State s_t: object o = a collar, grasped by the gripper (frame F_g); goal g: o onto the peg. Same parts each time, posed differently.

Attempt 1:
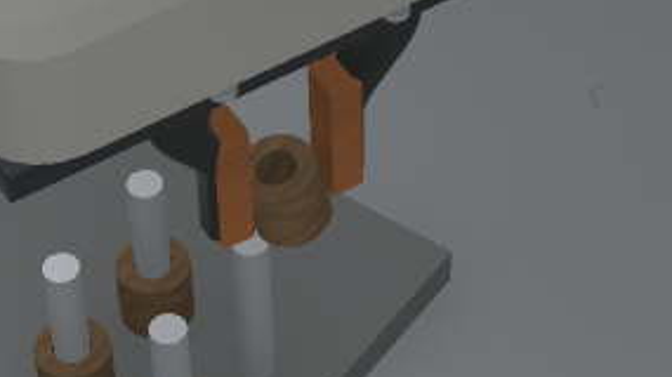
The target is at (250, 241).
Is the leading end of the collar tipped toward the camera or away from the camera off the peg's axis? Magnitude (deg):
5° away
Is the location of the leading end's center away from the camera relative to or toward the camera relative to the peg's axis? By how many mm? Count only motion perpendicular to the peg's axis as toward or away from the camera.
2.5 mm toward
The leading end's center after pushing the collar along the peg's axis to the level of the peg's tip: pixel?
(294, 249)
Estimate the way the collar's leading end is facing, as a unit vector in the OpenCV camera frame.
[0.18, 0.59, 0.78]

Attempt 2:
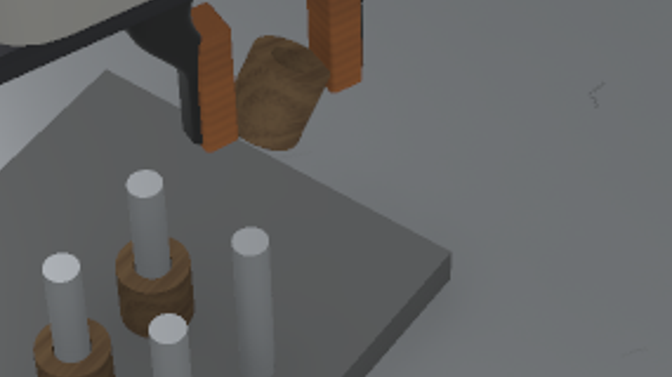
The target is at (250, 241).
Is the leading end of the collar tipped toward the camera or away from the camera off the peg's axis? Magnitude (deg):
17° toward
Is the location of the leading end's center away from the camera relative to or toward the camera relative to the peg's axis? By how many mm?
2.8 mm away
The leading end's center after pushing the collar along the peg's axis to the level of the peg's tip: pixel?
(264, 229)
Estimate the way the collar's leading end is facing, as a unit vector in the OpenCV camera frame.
[-0.40, 0.80, 0.44]

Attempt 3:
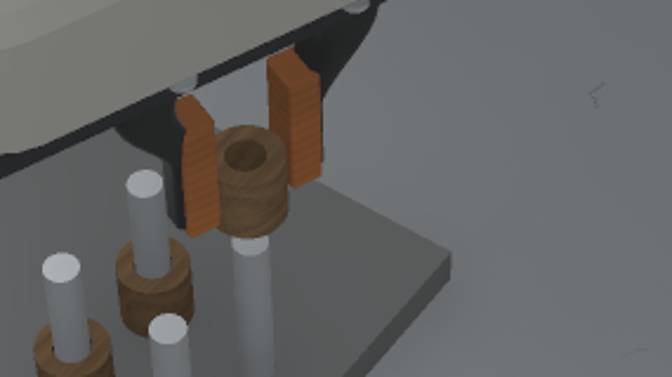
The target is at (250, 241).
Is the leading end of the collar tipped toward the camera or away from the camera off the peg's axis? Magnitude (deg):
0°
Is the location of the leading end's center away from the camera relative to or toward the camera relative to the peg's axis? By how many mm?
0.0 mm
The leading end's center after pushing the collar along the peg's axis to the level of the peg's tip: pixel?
(250, 241)
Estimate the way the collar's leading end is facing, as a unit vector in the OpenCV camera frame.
[0.01, 0.68, 0.74]

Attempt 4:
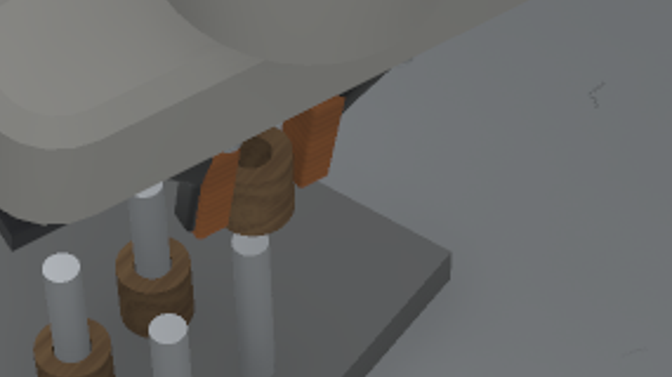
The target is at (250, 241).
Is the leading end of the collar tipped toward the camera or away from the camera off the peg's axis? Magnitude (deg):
0°
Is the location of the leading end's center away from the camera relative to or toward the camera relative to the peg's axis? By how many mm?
1.6 mm toward
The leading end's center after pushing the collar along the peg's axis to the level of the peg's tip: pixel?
(256, 247)
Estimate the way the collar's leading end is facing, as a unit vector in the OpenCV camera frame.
[0.01, 0.68, 0.74]

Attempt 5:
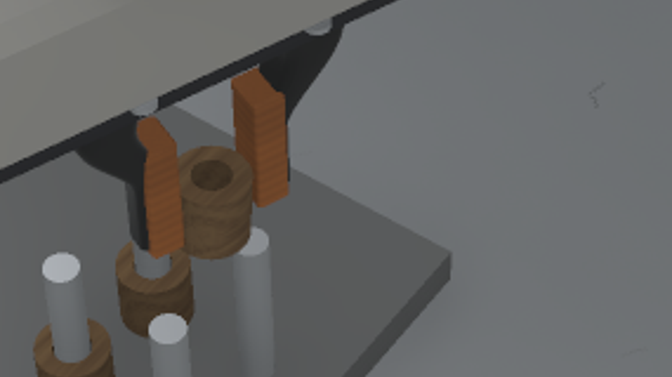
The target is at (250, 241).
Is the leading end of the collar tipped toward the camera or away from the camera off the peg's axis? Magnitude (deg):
2° toward
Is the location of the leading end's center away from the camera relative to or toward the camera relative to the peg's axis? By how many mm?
2.4 mm toward
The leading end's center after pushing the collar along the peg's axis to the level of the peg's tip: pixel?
(212, 253)
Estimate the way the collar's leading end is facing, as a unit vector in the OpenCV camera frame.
[-0.05, 0.71, 0.71]

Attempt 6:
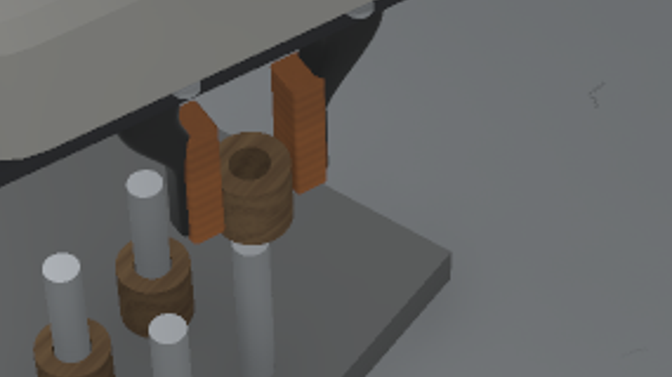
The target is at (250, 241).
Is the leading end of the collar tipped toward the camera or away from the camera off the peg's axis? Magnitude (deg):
3° away
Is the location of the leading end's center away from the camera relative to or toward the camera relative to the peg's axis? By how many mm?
1.4 mm toward
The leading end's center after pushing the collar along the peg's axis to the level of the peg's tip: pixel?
(255, 247)
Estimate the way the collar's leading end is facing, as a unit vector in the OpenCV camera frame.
[0.02, 0.64, 0.77]

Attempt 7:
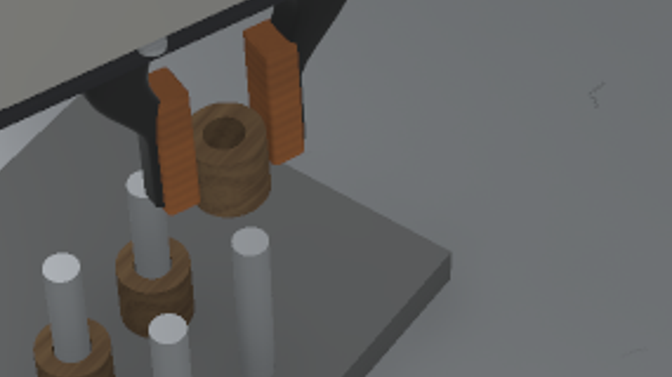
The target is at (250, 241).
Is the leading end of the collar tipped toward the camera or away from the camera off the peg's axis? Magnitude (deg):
1° away
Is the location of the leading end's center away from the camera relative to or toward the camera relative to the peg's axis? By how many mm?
1.3 mm toward
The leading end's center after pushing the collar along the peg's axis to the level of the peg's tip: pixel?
(234, 248)
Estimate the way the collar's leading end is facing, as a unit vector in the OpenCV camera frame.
[0.04, 0.66, 0.75]

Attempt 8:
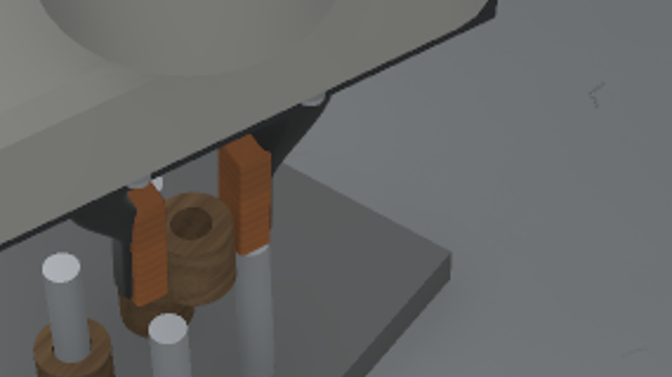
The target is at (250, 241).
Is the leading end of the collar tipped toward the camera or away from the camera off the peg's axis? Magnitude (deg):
0°
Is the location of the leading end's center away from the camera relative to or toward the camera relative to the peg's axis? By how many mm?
7.3 mm toward
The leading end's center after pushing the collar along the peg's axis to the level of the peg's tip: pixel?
(196, 275)
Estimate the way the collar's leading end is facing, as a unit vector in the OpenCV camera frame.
[0.02, 0.67, 0.74]
